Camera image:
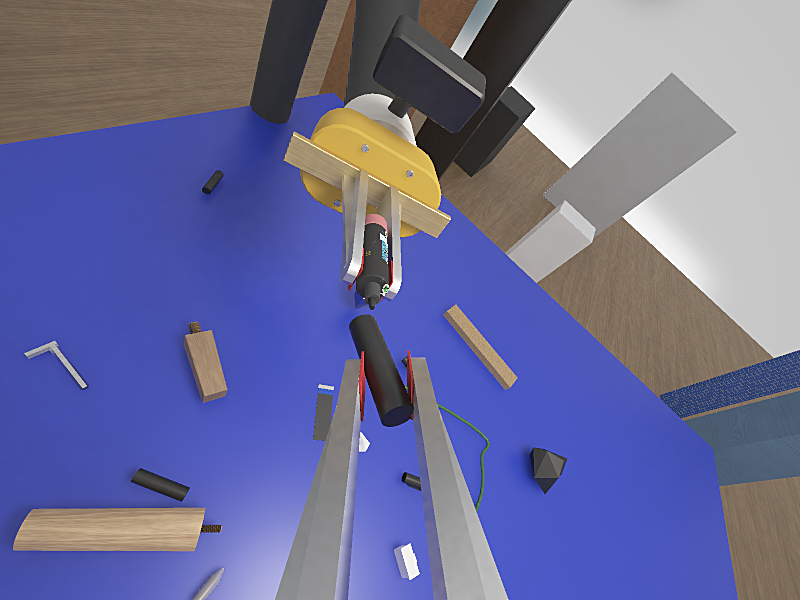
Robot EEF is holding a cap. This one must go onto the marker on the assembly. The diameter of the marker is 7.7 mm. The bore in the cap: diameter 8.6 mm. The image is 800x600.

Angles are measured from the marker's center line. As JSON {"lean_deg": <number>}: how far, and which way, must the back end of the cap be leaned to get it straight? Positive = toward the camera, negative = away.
{"lean_deg": -1.5}
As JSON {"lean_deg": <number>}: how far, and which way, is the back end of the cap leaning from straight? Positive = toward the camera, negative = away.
{"lean_deg": 1.5}
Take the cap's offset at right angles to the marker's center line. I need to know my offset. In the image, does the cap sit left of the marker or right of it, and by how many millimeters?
Left of it, 4 mm
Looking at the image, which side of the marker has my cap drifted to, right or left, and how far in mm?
Left, 4 mm
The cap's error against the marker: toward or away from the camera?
Toward
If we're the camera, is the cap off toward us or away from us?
toward us
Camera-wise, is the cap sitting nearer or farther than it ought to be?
nearer
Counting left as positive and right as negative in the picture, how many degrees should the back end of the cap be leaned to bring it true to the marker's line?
17.0°
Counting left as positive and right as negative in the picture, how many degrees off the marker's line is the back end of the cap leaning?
-17.0°
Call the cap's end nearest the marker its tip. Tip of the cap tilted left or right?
Left
